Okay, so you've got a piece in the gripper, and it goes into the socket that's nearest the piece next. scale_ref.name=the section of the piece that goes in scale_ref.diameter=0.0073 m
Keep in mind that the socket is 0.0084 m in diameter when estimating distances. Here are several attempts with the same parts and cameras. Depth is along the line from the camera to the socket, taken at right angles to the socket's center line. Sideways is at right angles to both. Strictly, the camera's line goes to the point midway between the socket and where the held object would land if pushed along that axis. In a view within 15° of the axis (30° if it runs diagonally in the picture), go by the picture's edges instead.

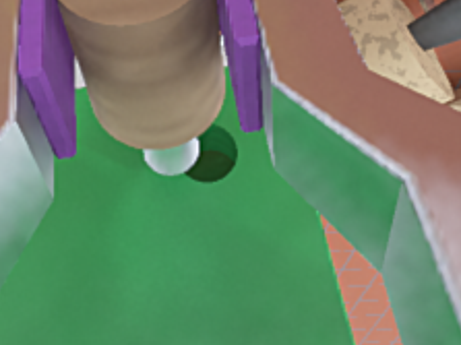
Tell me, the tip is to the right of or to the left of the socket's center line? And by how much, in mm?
Left, 5 mm

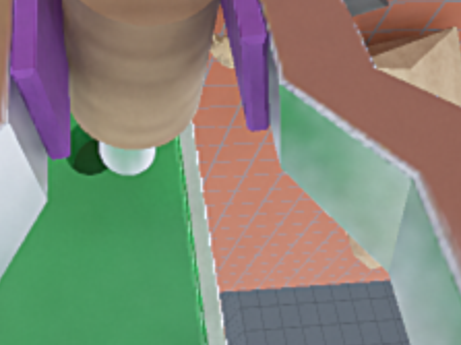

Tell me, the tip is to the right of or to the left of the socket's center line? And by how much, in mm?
Right, 4 mm

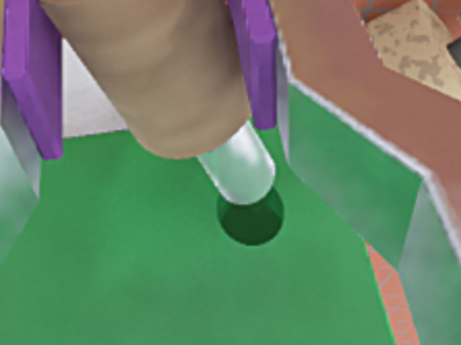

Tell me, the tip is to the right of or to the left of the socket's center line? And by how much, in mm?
0 mm

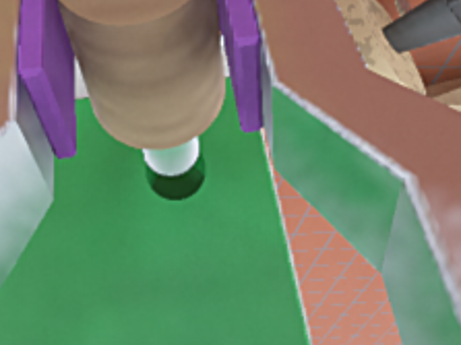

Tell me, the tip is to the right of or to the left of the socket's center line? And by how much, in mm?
0 mm

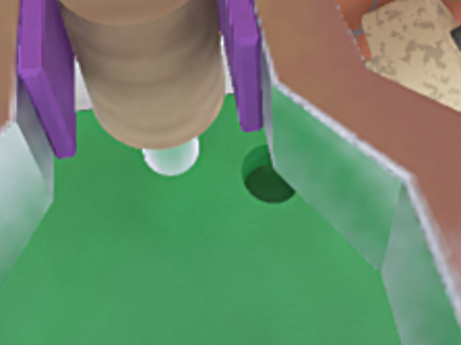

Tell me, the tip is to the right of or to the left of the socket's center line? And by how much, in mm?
Left, 13 mm
